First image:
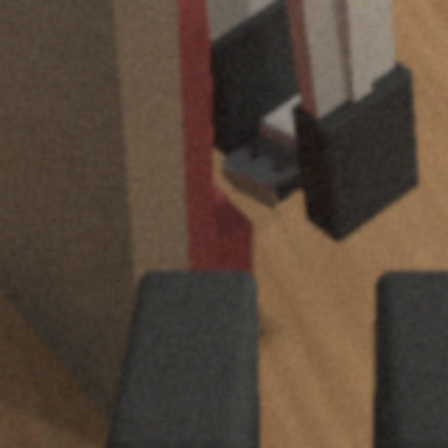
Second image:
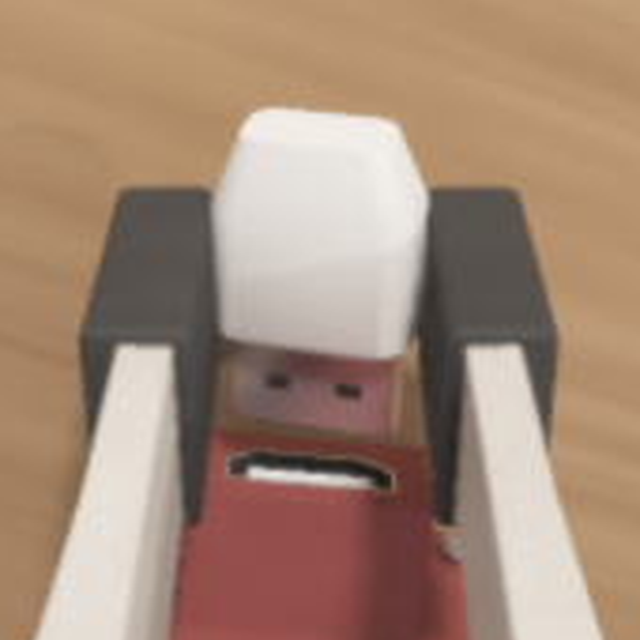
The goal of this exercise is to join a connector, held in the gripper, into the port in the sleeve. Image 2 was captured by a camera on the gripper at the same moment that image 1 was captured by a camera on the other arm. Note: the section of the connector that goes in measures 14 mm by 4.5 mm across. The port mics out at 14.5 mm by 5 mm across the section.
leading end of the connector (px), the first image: (248, 188)
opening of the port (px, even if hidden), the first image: (213, 212)
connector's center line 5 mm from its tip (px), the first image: (273, 171)
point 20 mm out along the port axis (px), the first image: (320, 164)
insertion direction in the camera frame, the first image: [-0.82, 0.42, -0.40]
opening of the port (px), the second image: (310, 469)
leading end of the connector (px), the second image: (319, 414)
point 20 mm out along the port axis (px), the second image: (335, 262)
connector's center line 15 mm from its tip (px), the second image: (319, 262)
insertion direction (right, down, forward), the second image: [-0.11, 0.92, 0.37]
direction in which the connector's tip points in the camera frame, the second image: [0.00, 0.87, 0.49]
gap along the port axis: 6 mm
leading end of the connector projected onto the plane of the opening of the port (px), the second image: (311, 478)
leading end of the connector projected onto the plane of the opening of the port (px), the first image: (213, 204)
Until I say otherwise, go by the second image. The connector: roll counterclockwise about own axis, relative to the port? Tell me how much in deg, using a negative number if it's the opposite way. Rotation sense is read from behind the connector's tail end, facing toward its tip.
-15
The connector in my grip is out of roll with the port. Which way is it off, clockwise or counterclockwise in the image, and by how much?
Clockwise, by 15°.
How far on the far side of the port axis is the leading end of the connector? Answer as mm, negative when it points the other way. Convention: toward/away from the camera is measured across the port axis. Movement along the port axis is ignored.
-2
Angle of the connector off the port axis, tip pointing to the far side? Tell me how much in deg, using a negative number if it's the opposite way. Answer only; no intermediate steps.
+8
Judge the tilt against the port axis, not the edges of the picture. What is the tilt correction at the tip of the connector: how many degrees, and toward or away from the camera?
8° toward the camera
